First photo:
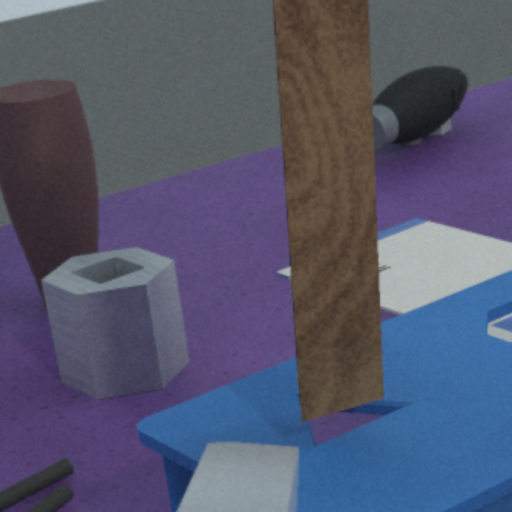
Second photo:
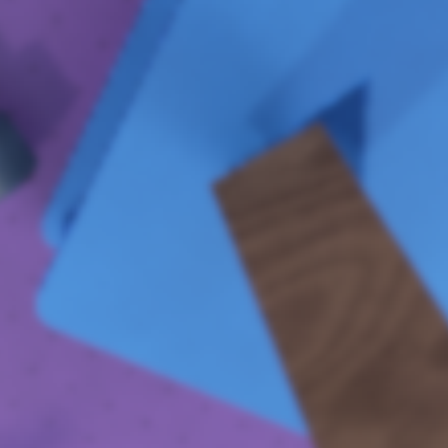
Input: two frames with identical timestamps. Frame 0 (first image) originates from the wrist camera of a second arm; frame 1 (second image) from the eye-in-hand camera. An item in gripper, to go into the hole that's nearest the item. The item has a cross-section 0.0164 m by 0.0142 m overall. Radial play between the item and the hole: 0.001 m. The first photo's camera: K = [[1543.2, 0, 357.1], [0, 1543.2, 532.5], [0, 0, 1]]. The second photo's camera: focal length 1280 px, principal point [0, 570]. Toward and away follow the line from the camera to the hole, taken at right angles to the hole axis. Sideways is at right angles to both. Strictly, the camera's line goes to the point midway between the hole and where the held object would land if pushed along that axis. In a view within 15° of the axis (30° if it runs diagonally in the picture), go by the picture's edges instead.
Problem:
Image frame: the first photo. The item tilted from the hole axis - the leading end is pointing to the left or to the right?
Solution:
left

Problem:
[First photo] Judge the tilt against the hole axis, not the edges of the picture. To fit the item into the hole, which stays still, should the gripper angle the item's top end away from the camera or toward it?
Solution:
Angle the top end 3 degrees toward the camera.

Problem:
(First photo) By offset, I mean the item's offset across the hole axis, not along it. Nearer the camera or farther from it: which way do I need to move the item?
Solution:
Farther from it.

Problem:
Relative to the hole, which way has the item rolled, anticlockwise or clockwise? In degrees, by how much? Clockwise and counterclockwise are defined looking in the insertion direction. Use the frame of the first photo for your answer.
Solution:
6 degrees clockwise

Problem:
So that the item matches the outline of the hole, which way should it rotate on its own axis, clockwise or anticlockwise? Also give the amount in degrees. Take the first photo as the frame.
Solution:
6 degrees anticlockwise
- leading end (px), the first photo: [328, 402]
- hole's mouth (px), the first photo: [341, 413]
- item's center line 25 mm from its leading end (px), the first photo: [319, 257]
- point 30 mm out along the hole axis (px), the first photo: [324, 248]
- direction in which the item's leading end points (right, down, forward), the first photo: [0.04, 0.89, 0.45]
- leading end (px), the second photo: [277, 182]
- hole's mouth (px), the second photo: [319, 160]
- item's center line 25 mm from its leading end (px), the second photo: [315, 256]
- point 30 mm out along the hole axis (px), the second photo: [356, 243]
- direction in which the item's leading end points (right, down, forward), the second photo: [-0.01, -0.61, 0.80]
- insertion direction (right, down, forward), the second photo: [0.05, -0.59, 0.80]
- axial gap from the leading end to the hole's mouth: 5 mm
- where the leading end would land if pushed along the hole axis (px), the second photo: [272, 168]
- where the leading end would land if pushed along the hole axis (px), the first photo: [331, 430]

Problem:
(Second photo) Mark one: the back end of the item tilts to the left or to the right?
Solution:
right
